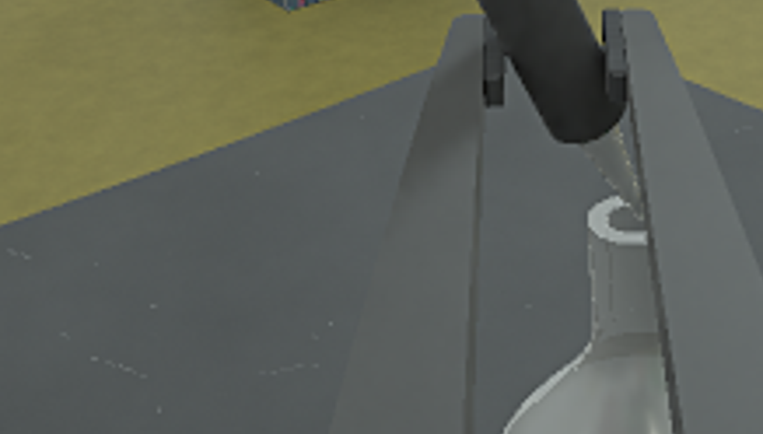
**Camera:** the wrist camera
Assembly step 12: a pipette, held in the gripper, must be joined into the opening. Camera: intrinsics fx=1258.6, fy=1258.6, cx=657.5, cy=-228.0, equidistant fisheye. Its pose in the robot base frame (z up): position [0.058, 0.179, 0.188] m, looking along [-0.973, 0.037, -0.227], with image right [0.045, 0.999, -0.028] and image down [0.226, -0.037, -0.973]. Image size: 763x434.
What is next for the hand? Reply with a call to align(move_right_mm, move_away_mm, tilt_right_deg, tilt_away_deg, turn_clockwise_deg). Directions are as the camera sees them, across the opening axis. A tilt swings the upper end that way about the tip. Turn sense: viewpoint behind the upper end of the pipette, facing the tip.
align(-1.3, 7.3, 20, 8, 0)
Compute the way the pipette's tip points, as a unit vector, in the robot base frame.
[-0.13, 0.34, -0.93]
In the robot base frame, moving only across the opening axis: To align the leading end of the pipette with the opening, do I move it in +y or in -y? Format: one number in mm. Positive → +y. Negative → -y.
-1.2
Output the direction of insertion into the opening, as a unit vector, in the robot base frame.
[0.00, 0.00, -1.00]
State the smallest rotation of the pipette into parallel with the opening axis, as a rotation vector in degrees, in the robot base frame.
[-20, -8, 0]
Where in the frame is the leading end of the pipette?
[642, 217]
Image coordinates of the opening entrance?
[632, 218]
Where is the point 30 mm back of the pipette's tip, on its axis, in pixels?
[540, 24]
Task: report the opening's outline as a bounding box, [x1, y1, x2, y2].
[606, 204, 658, 232]
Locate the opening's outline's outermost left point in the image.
[606, 219]
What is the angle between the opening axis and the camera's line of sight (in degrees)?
57°
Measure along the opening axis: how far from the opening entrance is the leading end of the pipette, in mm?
4.9 mm
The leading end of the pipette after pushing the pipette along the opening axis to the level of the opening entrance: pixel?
[644, 250]
